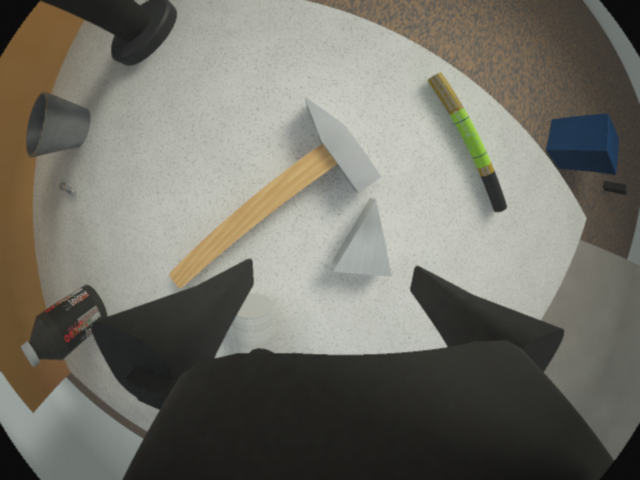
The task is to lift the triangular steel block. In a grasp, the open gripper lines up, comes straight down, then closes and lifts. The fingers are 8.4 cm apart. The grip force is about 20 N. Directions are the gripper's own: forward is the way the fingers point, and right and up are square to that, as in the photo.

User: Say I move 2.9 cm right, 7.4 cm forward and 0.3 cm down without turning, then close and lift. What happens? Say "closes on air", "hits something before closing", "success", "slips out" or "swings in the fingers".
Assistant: success

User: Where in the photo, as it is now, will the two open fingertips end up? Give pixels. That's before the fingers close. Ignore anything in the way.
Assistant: (313, 241) and (410, 246)

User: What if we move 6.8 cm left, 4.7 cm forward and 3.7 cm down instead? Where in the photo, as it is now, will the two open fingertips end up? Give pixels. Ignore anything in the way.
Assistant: (194, 284) and (293, 293)

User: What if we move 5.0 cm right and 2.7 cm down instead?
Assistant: (344, 320) and (468, 314)

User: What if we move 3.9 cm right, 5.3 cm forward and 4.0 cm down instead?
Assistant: (323, 294) and (421, 295)

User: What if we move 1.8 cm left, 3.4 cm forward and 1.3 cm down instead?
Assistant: (243, 267) and (366, 274)
